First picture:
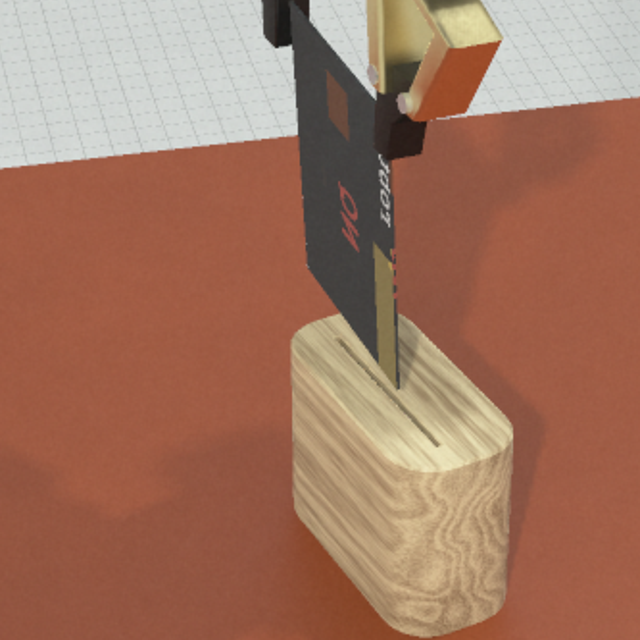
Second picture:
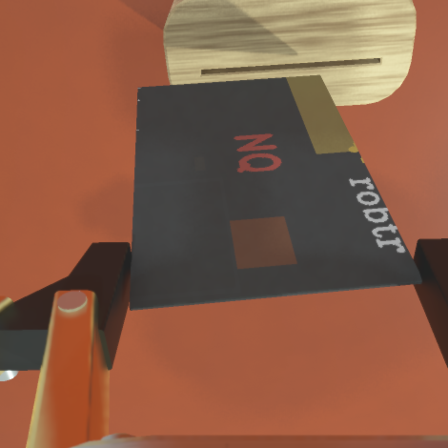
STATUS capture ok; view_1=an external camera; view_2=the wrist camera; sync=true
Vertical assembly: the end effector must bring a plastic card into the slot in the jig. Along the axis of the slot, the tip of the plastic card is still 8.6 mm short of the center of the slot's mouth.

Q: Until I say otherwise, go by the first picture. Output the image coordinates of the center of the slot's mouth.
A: (386, 389)
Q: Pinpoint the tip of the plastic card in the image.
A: (352, 327)
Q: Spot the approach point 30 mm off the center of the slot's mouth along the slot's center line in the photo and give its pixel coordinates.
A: (387, 291)
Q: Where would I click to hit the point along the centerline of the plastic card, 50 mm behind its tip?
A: (344, 176)
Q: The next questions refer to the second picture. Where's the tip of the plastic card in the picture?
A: (229, 82)
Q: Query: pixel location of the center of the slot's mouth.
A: (290, 66)
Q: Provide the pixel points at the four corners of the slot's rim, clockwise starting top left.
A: (203, 69), (378, 58), (377, 63), (204, 74)
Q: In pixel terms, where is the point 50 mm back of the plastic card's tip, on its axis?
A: (252, 180)
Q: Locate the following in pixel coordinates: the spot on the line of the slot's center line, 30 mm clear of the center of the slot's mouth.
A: (298, 105)
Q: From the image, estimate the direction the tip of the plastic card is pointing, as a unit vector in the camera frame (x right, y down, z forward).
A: [-0.10, -0.71, 0.70]
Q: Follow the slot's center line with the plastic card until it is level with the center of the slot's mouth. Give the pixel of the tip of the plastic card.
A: (230, 72)
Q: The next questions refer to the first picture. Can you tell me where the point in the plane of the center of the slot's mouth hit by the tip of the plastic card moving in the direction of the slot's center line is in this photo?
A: (352, 354)
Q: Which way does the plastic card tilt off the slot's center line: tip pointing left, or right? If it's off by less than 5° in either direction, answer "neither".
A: neither
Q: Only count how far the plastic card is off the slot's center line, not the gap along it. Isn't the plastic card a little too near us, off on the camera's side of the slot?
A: No
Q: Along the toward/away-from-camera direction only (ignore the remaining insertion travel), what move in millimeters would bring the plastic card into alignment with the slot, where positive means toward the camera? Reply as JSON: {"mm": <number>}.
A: {"mm": 15.9}
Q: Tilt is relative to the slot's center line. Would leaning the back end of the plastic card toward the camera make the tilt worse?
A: Yes
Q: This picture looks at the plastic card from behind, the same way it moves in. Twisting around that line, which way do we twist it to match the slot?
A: Counterclockwise.
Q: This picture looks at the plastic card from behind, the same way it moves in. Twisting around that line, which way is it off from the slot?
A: Clockwise.
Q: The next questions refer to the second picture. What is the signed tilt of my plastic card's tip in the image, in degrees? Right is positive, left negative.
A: -6°
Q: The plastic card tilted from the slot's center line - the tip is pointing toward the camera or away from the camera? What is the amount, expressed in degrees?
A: Toward, 6°
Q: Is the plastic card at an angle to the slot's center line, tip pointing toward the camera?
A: Yes
